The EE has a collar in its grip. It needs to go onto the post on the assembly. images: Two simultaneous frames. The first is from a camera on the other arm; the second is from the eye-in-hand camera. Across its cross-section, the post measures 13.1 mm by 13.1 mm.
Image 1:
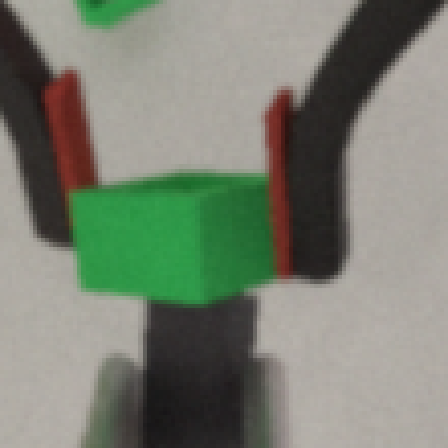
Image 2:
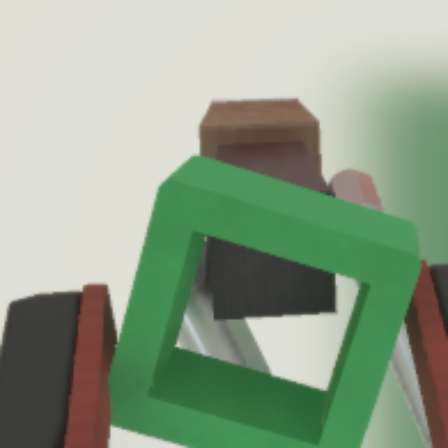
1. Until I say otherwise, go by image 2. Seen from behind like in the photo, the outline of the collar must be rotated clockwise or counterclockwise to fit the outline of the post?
counterclockwise

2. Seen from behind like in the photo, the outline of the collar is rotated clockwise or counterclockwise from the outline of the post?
clockwise

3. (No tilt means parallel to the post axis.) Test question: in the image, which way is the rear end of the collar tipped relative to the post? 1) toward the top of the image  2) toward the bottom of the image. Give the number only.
2

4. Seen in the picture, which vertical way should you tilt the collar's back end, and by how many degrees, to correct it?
Up, 3°

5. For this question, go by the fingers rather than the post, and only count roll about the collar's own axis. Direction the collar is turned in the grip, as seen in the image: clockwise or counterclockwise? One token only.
clockwise

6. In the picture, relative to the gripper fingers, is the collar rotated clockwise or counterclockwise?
It's rotated clockwise.

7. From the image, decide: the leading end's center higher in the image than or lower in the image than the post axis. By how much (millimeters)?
lower, 3.8 mm

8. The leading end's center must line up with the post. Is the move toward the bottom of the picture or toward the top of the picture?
up

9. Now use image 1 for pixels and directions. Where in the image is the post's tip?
x=203, y=296

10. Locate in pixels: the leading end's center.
x=193, y=281

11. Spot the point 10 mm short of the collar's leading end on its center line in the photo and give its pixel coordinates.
x=188, y=212

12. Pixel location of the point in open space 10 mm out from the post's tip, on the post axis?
x=207, y=228

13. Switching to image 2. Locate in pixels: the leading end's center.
x=273, y=297

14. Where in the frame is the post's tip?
x=272, y=256

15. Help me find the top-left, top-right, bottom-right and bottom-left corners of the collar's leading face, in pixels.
x=189, y=151, x=419, y=223, x=350, y=432, x=131, y=369

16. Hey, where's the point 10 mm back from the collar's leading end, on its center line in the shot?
x=262, y=327

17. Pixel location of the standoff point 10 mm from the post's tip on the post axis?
x=275, y=276

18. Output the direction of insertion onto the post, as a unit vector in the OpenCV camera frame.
[-0.14, -0.23, 0.96]

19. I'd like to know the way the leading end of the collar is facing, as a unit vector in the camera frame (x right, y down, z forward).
[-0.01, -0.28, 0.96]

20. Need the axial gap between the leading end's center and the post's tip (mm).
2.7 mm

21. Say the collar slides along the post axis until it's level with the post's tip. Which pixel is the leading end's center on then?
x=272, y=291

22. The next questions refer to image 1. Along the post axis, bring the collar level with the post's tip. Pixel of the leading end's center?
x=192, y=300

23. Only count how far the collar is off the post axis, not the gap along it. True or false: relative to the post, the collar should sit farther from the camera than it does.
True

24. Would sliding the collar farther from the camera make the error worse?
No

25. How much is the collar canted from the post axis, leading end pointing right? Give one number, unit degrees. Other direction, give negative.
8

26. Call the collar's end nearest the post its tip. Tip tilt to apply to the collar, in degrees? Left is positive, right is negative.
+8°
